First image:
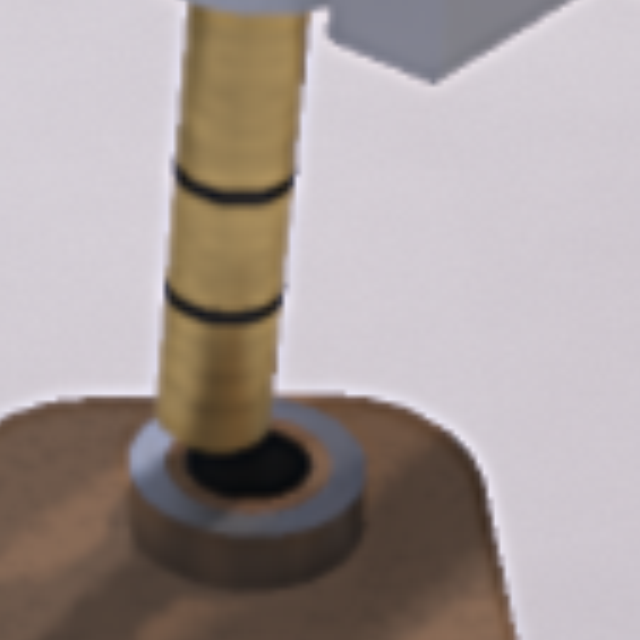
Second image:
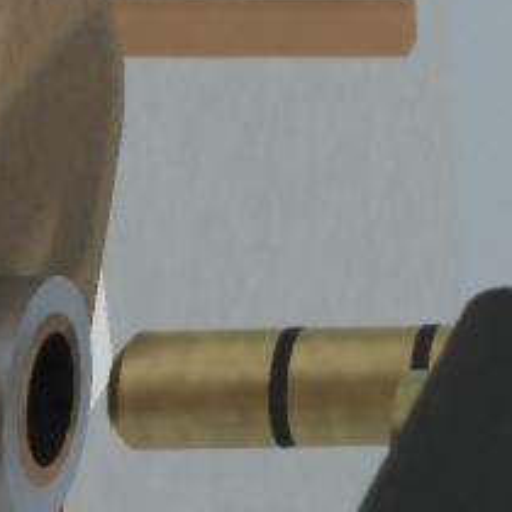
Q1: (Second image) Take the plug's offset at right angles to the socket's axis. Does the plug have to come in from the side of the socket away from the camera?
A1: Yes
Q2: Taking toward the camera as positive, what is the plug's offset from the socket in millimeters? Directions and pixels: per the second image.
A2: -2.3 mm
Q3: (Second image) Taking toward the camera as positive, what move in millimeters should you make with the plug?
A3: 2.3 mm
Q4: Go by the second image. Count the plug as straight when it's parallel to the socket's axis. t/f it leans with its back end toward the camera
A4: true
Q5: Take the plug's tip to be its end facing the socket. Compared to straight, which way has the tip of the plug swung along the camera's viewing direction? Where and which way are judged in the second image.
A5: Away from the camera
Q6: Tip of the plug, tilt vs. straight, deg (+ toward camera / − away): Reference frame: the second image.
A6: -2°
